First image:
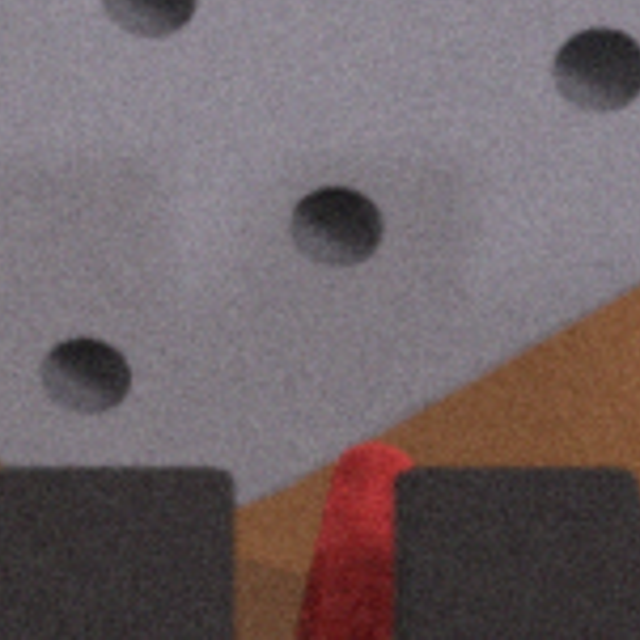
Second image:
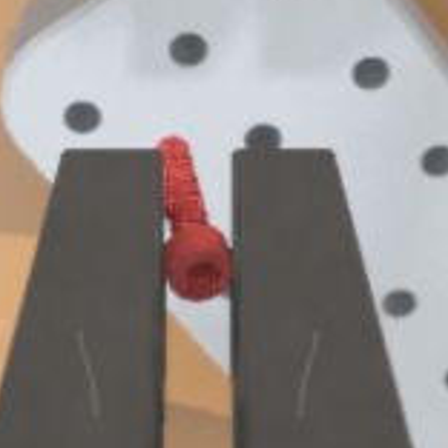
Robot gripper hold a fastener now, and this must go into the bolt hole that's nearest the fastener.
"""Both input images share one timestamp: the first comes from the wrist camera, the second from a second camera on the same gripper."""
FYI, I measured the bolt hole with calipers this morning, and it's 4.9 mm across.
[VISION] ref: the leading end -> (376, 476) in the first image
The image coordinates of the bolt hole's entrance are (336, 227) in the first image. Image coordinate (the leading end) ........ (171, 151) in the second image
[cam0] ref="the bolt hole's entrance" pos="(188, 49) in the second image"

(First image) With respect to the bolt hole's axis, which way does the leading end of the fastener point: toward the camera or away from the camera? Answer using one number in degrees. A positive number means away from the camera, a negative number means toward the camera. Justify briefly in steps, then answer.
If it were straight, the fastener would be seen about 37° from end-on
It's seen about 40° from end-on
Its rear end leans 40 - 37 = 3° away from the camera, so its leading end points toward the camera
Final answer: -3

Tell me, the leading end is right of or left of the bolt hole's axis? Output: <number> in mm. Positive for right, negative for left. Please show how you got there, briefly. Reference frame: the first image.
Leading end at (376, 476), bolt hole at (336, 227)
Gap along the axis ≈ 20.3 mm
Pushed straight in, it lands at (381, 228)
Its miss has a component of 45.0 px right
Scale that way ≈ 19.31 px/mm
Offset = 45.0 / 19.31 = 2.3 mm
Final answer: +2.3
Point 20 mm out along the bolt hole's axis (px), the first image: (324, 470)
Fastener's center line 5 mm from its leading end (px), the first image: (360, 552)
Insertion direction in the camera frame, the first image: [0.03, -0.34, 0.94]
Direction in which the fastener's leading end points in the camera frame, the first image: [0.16, -0.37, 0.92]
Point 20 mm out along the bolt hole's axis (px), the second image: (193, 148)
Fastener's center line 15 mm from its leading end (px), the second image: (193, 242)
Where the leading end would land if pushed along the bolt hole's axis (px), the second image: (169, 50)
